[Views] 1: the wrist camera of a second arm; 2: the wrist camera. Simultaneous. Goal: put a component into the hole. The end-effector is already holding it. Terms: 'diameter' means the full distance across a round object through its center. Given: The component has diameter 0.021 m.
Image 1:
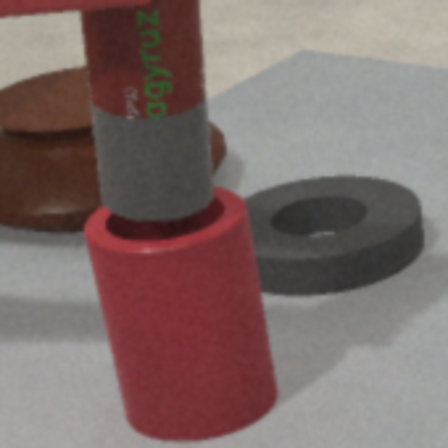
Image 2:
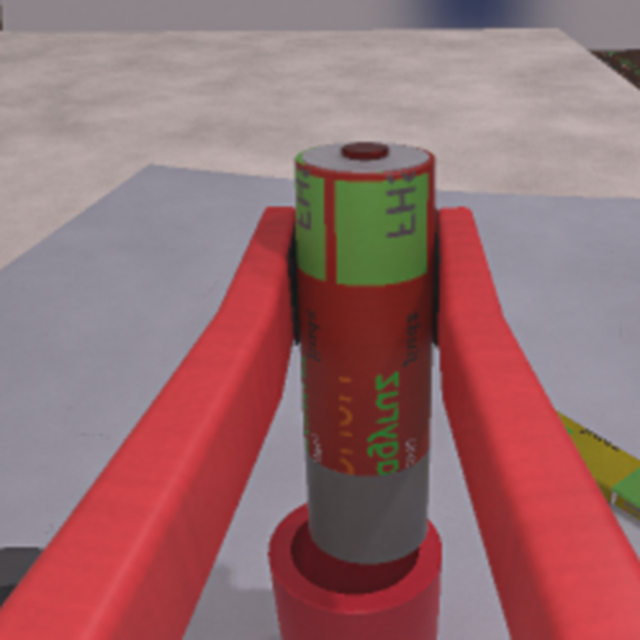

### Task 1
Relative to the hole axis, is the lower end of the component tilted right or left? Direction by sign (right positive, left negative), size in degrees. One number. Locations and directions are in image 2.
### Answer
-1
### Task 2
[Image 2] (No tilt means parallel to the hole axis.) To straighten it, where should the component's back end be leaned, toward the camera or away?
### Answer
It should be leaned toward the camera.
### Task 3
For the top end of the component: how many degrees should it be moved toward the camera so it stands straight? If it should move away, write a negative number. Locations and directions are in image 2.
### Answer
+7°
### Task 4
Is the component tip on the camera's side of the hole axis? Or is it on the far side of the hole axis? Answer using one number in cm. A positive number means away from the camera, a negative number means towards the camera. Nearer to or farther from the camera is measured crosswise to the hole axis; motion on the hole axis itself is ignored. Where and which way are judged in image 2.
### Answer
0.08
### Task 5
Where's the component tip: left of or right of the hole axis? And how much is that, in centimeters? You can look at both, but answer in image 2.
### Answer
0.25 cm right
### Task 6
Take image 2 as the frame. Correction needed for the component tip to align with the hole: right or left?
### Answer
Left
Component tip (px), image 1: (157, 197)
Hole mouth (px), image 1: (165, 216)
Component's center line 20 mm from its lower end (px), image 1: (148, 95)
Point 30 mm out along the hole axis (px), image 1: (134, 60)
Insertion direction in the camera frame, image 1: [0.09, 0.80, 0.59]
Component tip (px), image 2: (368, 527)
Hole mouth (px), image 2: (355, 547)
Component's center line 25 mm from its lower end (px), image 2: (367, 416)
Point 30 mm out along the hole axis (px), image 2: (349, 429)
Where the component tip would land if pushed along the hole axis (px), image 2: (368, 544)
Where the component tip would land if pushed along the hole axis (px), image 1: (162, 221)
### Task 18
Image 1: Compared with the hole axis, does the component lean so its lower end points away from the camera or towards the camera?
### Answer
Away
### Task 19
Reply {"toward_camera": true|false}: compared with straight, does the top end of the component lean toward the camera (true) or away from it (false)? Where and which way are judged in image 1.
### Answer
{"toward_camera": true}
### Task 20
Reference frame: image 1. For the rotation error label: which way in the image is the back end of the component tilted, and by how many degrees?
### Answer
Right, 5°
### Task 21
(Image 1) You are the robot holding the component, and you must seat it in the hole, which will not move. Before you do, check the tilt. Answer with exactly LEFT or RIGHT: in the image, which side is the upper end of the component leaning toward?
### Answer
RIGHT
